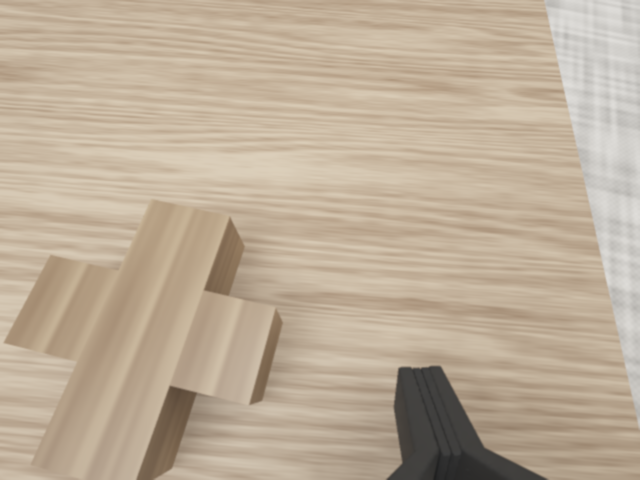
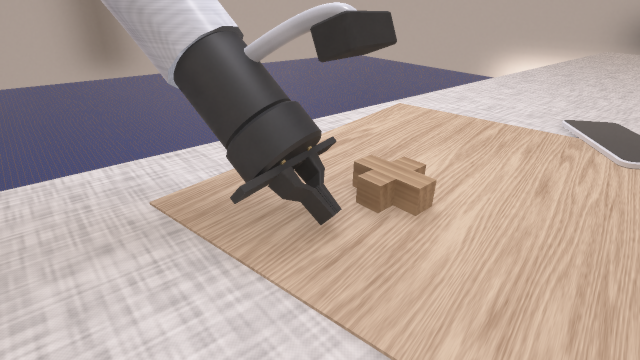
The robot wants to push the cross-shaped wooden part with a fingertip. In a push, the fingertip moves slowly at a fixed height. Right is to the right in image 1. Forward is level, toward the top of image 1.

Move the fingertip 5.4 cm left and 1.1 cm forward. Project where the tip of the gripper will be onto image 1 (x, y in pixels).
[235, 348]

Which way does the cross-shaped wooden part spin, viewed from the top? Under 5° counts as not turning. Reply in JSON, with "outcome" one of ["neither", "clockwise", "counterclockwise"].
{"outcome": "neither"}

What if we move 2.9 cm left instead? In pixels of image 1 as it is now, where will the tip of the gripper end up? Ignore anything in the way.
[317, 388]

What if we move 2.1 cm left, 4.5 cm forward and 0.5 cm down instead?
[340, 250]
